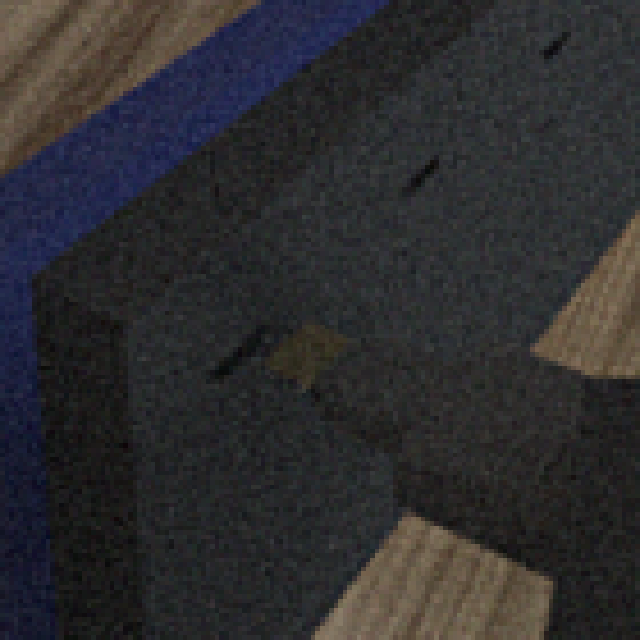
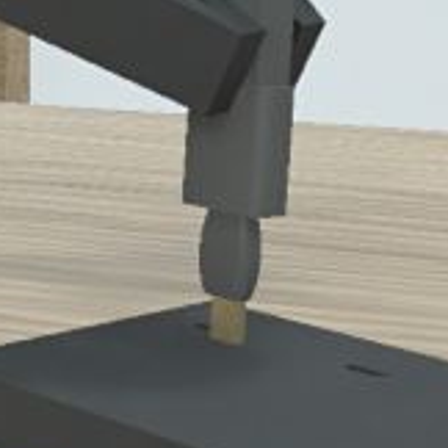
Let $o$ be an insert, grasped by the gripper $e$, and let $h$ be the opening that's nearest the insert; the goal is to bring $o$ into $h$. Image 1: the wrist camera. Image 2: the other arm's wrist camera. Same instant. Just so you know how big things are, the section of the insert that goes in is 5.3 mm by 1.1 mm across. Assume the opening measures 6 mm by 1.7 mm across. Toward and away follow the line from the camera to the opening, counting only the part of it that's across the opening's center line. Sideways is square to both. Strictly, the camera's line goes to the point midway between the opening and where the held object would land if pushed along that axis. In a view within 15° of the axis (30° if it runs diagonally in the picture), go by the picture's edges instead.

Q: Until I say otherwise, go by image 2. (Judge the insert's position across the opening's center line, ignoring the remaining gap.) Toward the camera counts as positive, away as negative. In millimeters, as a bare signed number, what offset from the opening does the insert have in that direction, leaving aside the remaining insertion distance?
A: 6

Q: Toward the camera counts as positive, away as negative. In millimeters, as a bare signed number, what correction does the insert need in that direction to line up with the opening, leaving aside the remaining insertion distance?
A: -6

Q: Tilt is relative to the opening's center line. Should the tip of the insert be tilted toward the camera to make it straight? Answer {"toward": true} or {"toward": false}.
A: {"toward": false}

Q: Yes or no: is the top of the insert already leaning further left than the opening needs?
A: no

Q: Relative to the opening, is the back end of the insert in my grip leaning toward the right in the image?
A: Yes

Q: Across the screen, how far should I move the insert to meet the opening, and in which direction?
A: 1 mm to the left

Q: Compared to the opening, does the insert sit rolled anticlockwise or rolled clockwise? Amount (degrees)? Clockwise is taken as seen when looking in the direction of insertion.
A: Hard to tell from this view: somewhere between 13.0° clockwise and 15.0° anticlockwise. I'd look again from closer, or from another side.
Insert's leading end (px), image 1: (284, 347)
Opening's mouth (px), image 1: (238, 356)
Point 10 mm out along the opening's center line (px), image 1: (345, 409)
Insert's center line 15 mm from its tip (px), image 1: (444, 416)
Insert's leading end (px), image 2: (224, 340)
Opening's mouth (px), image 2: (212, 329)
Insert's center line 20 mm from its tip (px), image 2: (235, 166)
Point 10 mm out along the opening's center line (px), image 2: (215, 245)
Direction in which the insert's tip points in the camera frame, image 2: [-0.04, 0.97, 0.23]
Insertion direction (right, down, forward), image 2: [-0.01, 0.96, 0.26]
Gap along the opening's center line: 0.000 m
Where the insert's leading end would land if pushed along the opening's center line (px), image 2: (224, 341)
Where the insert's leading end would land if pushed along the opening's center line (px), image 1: (283, 346)

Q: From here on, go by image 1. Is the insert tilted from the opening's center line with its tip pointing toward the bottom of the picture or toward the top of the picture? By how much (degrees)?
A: 1.7° down

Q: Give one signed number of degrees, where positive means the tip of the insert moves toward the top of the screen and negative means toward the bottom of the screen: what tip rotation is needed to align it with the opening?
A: 1.7
